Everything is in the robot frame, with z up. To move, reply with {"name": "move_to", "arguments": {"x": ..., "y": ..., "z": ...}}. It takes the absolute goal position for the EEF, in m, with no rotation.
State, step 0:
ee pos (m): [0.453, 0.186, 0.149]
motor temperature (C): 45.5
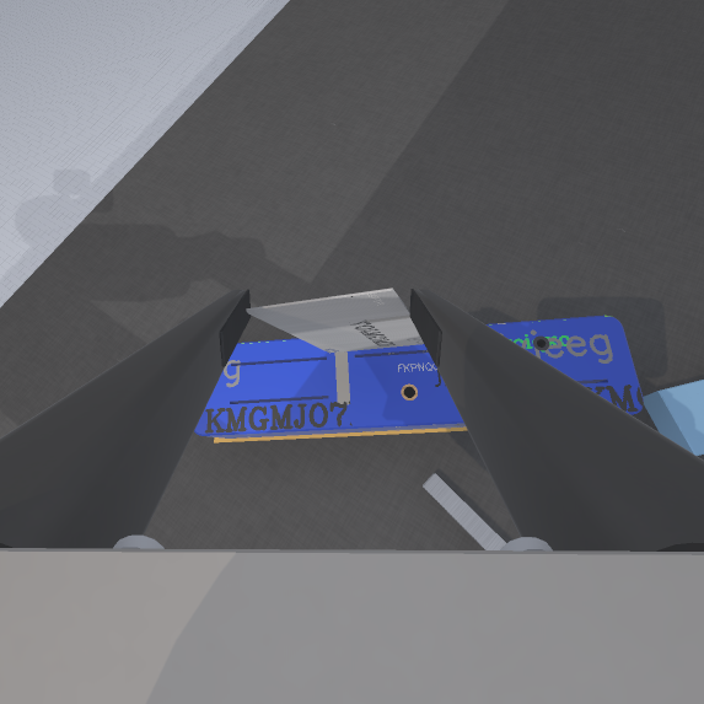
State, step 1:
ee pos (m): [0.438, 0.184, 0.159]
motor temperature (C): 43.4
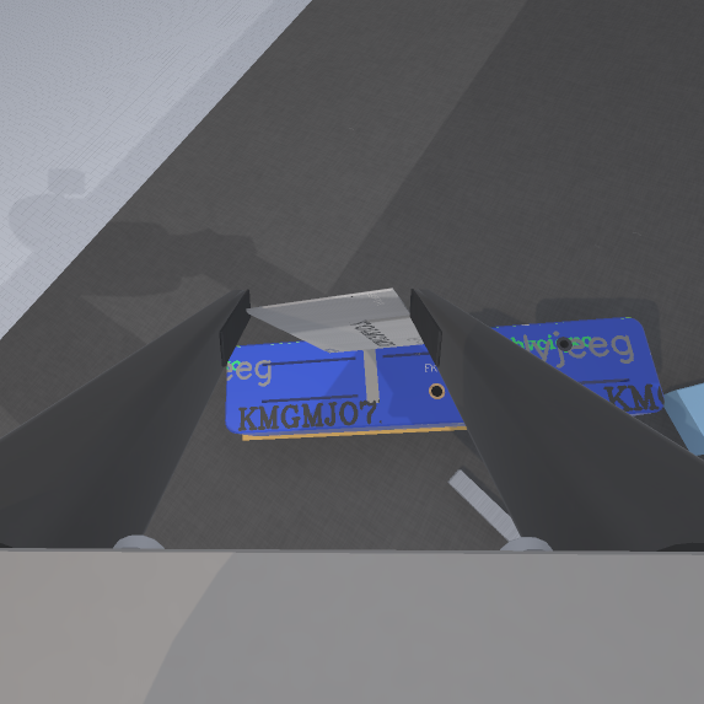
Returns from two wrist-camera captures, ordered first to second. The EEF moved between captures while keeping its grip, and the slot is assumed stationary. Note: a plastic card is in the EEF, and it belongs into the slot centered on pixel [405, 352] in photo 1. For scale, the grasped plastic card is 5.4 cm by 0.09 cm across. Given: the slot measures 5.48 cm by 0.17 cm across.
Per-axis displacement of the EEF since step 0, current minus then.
[-0.015, -0.002, 0.010]
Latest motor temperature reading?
43.4 C
